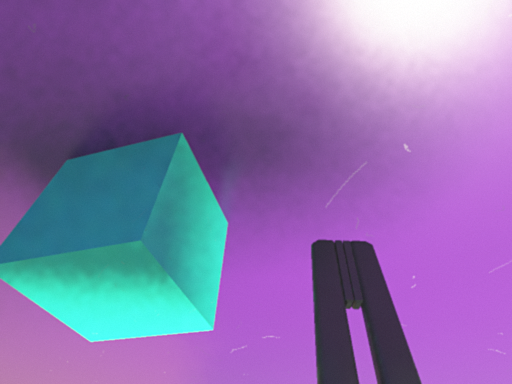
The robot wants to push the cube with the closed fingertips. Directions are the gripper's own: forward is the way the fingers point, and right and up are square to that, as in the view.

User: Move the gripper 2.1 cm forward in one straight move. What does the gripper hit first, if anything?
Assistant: Nothing

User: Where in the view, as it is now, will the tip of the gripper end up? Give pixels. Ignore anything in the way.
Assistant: (331, 196)

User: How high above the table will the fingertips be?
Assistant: 2.1 cm
